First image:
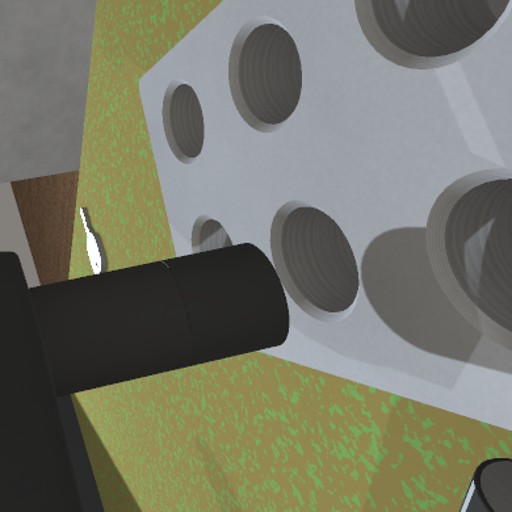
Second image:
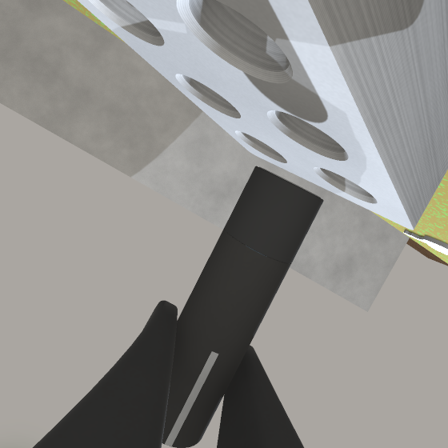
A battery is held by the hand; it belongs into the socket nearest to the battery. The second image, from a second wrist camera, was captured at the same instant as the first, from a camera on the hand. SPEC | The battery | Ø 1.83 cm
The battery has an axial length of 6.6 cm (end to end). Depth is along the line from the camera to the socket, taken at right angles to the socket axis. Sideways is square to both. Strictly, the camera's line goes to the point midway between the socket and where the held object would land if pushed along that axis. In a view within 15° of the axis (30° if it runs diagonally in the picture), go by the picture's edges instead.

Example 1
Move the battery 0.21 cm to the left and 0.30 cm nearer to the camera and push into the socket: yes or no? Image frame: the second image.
No. That move goes the wrong way. Swing the battery's tail end 3.7° to the left and 5.7° nearer to the camera, pivoting on its tip. Move the battery 0.21 cm to the left and 0.30 cm further from the camera. Then push it straight in.
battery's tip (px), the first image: (261, 292)
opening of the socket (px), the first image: (309, 260)
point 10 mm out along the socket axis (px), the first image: (263, 270)
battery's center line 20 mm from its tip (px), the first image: (155, 316)
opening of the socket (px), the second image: (306, 136)
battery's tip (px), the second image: (289, 182)
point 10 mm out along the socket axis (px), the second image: (286, 170)
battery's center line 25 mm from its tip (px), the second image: (242, 274)
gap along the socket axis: 1.24 cm
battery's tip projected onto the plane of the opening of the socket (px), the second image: (315, 138)
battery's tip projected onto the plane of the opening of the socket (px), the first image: (319, 278)

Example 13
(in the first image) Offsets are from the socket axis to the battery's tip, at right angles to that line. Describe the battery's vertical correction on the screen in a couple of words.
Move it up

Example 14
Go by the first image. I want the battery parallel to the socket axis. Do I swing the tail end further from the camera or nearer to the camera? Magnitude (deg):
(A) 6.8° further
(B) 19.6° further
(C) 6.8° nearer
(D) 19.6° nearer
C

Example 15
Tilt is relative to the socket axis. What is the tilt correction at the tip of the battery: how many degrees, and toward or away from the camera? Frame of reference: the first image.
6.8° away from the camera
